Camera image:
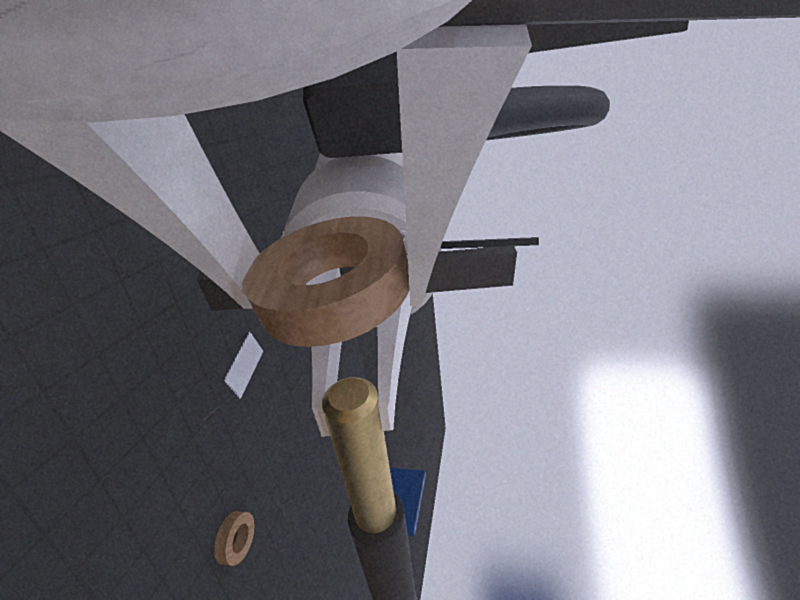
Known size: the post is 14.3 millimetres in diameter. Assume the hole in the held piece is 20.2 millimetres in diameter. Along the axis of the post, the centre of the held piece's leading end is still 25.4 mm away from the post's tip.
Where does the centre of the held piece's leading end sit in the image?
(336, 291)

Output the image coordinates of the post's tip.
(348, 393)

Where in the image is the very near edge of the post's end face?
(352, 409)

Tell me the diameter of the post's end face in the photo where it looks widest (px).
42 px

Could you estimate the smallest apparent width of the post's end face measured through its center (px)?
31 px

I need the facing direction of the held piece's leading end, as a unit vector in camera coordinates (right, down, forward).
[0.19, 0.78, 0.60]

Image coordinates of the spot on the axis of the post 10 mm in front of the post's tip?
(342, 366)

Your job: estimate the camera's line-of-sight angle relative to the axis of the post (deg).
40 degrees

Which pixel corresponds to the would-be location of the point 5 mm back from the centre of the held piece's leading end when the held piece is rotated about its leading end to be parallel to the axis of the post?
(333, 274)

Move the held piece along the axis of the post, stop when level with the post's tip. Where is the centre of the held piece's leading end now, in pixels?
(352, 366)

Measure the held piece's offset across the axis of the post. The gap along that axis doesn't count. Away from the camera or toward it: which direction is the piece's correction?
Toward the camera.

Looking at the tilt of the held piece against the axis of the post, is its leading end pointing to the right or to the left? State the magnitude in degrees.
Right, 8 degrees
